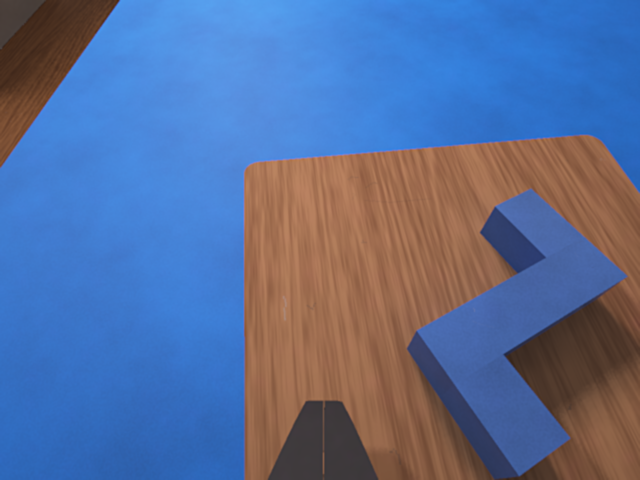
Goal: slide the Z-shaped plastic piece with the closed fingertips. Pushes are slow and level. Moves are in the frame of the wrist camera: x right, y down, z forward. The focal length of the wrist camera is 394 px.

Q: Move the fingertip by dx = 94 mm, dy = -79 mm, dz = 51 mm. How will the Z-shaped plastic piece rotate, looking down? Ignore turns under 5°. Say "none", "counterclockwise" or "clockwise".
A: clockwise
